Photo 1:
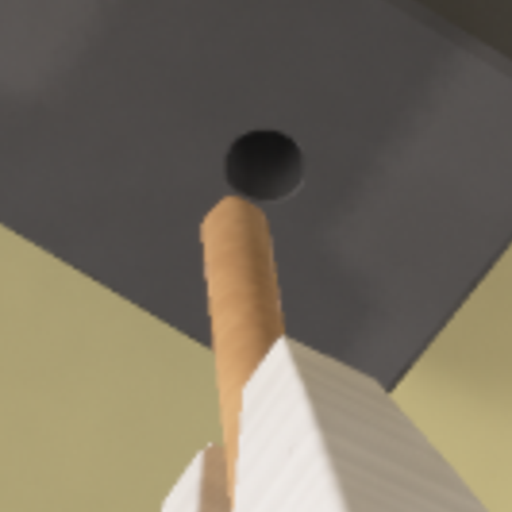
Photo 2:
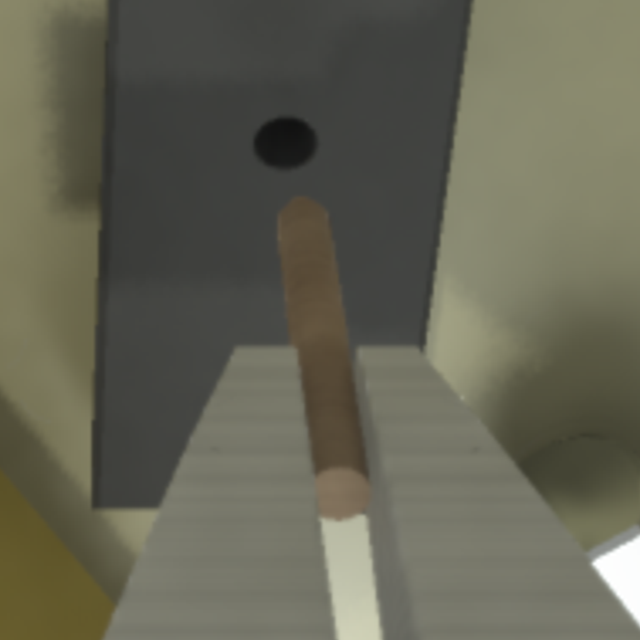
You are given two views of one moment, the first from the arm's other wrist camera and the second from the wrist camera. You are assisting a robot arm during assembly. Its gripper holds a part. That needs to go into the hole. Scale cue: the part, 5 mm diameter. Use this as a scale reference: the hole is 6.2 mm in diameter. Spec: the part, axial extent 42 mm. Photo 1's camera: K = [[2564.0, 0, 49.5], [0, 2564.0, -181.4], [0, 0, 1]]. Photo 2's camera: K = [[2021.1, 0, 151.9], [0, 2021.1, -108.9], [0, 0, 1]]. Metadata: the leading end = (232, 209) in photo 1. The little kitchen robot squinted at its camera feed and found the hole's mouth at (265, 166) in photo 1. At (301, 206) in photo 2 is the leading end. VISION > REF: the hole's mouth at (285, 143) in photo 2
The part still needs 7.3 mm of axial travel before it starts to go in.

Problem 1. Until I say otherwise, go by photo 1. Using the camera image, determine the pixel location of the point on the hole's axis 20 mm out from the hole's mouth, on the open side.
(259, 298)
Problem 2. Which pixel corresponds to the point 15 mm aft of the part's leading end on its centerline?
(247, 320)
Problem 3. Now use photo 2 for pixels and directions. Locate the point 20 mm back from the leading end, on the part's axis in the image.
(316, 327)
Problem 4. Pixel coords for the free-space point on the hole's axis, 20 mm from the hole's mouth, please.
(301, 274)
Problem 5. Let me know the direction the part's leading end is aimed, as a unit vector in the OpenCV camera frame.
[0.00, -0.38, 0.92]
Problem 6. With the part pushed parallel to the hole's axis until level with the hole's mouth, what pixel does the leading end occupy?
(295, 160)
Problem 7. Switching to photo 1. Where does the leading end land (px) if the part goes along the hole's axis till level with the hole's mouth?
(235, 164)
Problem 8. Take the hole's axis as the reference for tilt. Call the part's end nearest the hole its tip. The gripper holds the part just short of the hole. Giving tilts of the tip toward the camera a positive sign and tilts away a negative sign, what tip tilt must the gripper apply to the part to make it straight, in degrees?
-2°
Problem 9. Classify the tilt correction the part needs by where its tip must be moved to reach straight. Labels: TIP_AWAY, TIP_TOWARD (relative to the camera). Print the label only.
TIP_AWAY
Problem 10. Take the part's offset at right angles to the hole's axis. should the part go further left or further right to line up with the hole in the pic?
further right
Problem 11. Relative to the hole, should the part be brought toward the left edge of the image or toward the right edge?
It should be brought toward the right edge.
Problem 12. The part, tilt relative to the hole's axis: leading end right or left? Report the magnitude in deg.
6 deg left
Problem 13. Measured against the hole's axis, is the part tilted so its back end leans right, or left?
right
